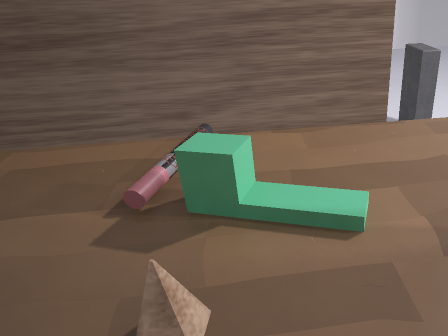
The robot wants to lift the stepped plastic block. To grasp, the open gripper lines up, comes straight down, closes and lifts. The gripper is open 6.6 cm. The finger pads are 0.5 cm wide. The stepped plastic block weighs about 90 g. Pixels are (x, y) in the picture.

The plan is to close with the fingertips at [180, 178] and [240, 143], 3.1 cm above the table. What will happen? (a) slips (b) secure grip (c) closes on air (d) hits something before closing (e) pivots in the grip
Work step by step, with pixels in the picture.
Way in: clear.
The fingers overlap it by 1.8 cm from their tips.
Width at the pads: 3.4 cm
Once gripped, the pads press on it about 10° from head-on.
Weight: about 90 g
Center of mass: [247, 184], 3.1 cm horizontally from the middle of where it's gripped
The pads can hold that.
Answer: b
